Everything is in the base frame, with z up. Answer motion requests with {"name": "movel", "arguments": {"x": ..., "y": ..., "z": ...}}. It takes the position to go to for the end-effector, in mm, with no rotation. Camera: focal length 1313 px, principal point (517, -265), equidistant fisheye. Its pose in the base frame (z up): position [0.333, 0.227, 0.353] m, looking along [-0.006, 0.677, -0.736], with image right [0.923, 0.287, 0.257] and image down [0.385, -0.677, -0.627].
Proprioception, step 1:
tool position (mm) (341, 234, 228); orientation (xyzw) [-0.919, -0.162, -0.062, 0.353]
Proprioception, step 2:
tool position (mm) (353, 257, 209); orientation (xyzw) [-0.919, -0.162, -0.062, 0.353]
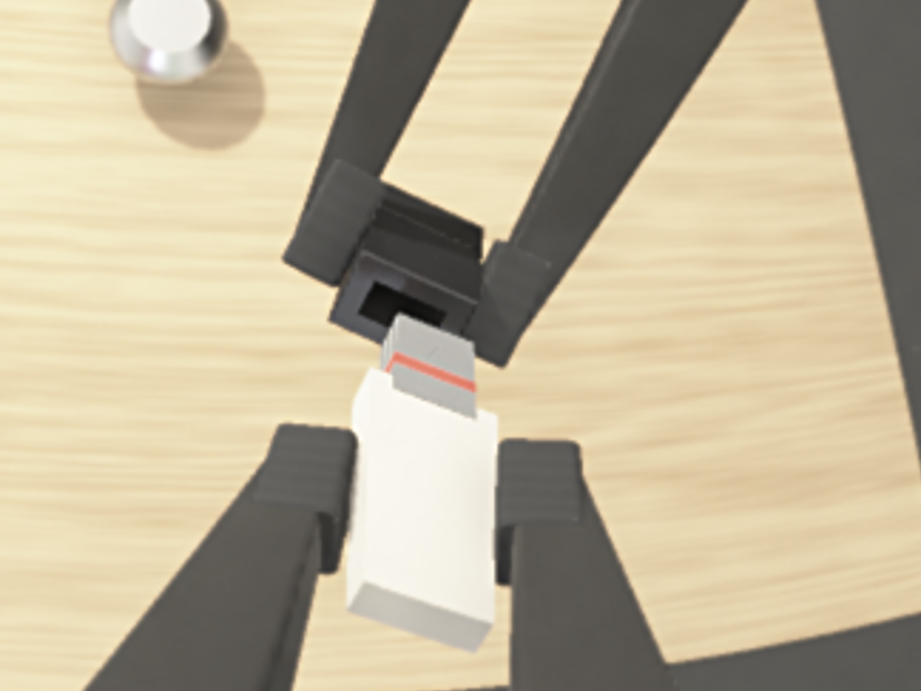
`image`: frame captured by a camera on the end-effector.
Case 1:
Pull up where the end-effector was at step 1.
(341, 234, 228)
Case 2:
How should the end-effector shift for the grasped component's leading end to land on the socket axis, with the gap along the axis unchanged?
{"name": "movel", "arguments": {"x": 349, "y": 256, "z": 208}}
